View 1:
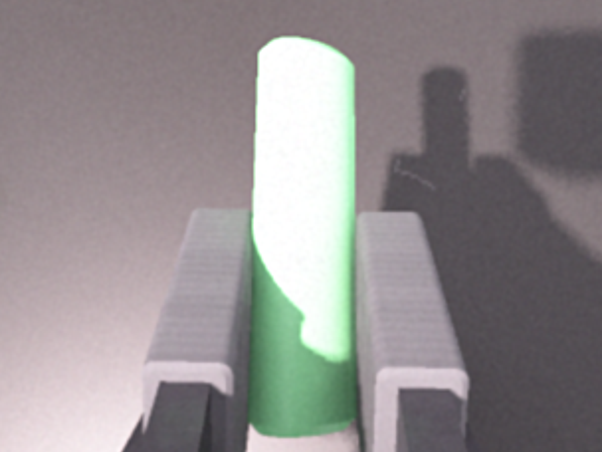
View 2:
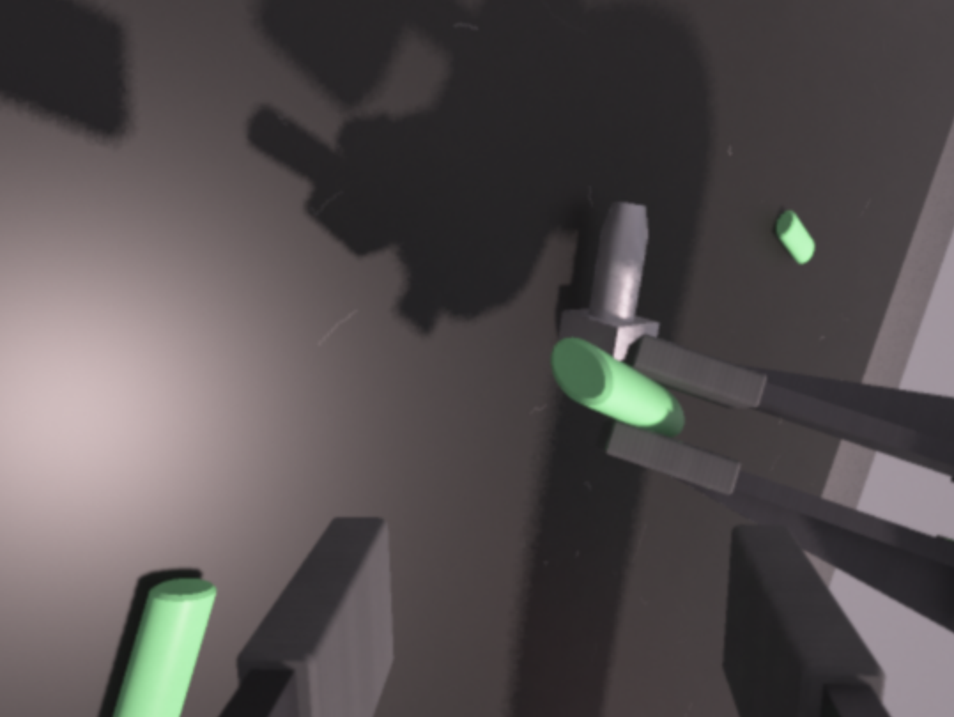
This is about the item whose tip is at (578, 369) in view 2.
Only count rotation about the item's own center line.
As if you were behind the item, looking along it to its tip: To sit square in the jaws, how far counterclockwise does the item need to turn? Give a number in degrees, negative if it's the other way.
-26.9

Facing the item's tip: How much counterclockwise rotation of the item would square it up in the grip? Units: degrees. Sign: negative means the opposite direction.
+26.9

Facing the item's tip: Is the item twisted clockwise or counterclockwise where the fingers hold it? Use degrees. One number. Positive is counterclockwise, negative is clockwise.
-26.9

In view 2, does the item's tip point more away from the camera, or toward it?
toward

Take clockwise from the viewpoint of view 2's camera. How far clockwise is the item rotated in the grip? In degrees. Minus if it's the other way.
+26.9
